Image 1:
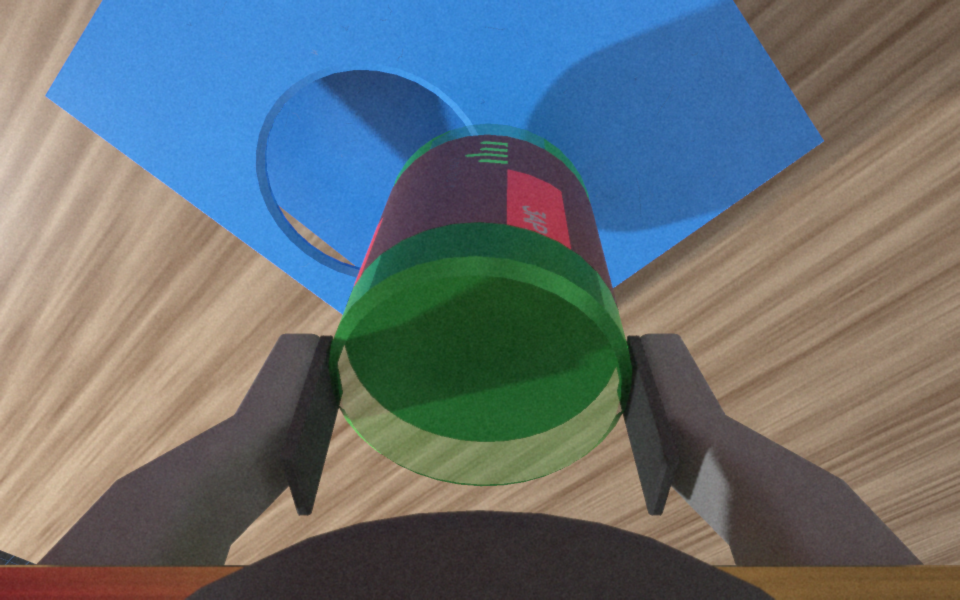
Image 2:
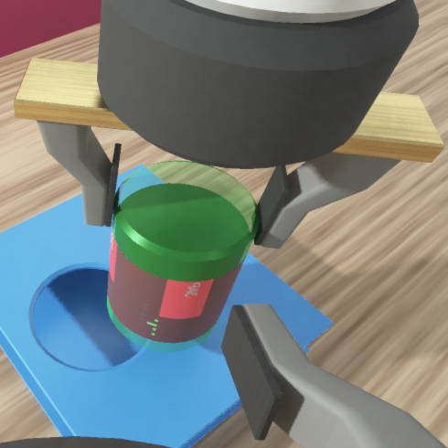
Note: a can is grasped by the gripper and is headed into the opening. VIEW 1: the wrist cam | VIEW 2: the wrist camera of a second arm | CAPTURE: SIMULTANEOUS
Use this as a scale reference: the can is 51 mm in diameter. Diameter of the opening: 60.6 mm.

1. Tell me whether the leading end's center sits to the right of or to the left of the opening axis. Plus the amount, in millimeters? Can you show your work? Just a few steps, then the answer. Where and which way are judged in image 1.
Leading end at (489, 220), opening at (374, 184)
Gap along the axis ≈ 17.2 mm
Pushed straight in, it lands at (489, 190)
Its miss has a component of 114.2 px to the right
Scale that way ≈ 3.62 px/mm
Offset = 114.2 / 3.62 = 31.5 mm
Answer: 31.5 mm right
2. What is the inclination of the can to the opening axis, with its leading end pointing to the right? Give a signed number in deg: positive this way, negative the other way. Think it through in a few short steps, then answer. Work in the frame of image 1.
Leading end at (489, 220)
50 mm back along its center line: (481, 342)
If it were straight, that would be at (489, 347)
The difference has a component of 8.8 px to the left
At about 5.31 px/mm, that's 8.8 / 5.31 = 1.7 mm
Its back end leans asin(1.7 / 50) = 2° that way, so its leading end points to the right
Answer: 2
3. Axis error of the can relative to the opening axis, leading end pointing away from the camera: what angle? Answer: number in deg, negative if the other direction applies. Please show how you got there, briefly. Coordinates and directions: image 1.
Leading end at (489, 220)
50 mm back along its center line: (481, 342)
If it were straight, that would be at (489, 347)
The difference has a component of 3.3 px nearer to the camera
At about 4.18 px/mm, that's 3.3 / 4.18 = 0.8 mm
Its back end leans asin(0.8 / 50) = 1° that way, so its leading end points further from the camera
Answer: 1
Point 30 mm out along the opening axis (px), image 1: (354, 238)
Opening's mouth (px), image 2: (92, 312)
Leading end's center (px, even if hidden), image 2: (161, 305)
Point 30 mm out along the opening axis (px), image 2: (95, 277)
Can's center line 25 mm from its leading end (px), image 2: (169, 271)
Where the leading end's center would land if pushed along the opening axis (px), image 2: (155, 324)
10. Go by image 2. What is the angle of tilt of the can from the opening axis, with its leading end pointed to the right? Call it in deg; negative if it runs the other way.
2
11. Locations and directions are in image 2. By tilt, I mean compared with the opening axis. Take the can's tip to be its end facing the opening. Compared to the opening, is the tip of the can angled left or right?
Right.
